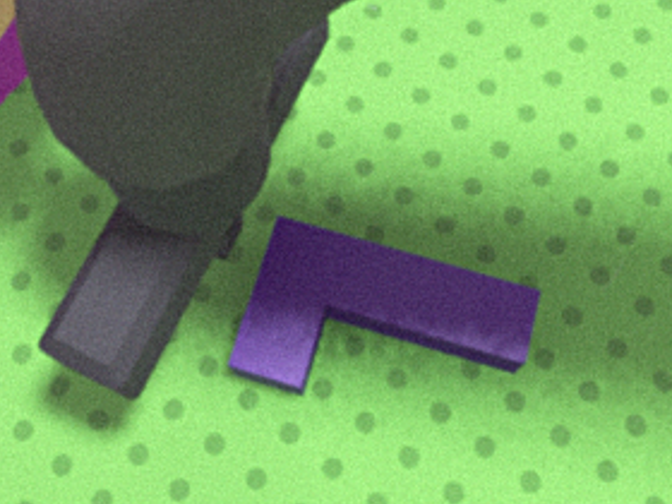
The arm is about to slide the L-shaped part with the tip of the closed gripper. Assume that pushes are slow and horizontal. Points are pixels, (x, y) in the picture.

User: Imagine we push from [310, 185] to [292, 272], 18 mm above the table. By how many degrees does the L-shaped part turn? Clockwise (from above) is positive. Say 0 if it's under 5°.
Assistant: -22
